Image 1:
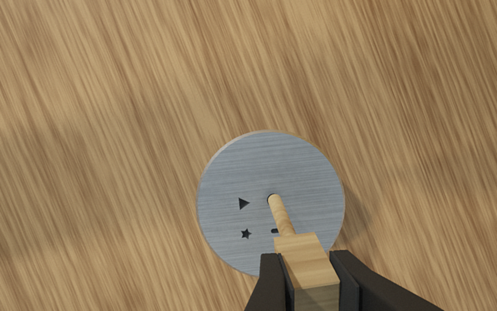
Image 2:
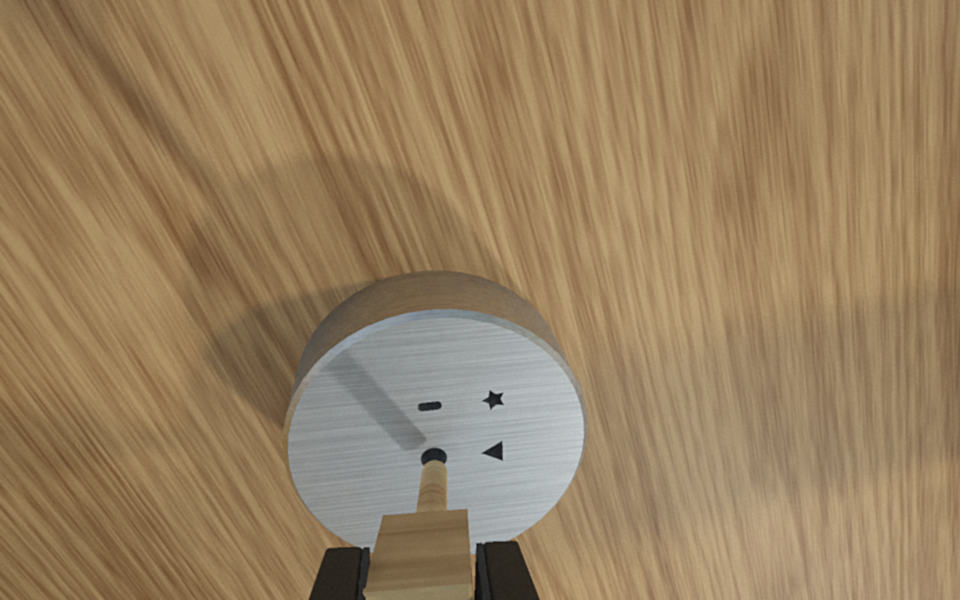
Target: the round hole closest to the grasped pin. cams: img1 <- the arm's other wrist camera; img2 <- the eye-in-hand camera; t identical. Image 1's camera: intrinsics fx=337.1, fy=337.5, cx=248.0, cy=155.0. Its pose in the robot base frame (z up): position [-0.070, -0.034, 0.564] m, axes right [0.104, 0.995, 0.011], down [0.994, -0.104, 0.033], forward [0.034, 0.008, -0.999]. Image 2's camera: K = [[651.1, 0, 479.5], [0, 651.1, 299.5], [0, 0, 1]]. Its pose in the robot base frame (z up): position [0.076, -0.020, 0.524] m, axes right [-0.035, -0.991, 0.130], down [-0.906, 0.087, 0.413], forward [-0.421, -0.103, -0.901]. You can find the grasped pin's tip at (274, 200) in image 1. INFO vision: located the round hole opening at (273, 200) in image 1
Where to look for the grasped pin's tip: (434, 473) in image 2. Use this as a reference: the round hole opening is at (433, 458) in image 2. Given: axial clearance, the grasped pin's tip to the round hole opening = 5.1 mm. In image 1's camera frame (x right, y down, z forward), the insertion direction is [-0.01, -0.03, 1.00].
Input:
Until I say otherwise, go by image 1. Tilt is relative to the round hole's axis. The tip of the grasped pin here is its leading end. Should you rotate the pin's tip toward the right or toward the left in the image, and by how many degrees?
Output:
Toward the right, 6°

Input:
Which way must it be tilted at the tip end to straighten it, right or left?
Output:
right

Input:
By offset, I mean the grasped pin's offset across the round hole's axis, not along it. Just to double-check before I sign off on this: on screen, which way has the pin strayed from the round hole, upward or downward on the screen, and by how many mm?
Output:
Upward, 1 mm

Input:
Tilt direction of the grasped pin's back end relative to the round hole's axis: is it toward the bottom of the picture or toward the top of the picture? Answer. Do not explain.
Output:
down
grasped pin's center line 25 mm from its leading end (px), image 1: (284, 225)
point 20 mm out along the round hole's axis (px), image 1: (277, 206)
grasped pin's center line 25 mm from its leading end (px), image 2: (431, 512)
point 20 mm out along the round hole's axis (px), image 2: (439, 510)
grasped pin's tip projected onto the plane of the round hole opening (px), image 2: (433, 461)
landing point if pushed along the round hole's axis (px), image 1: (273, 198)
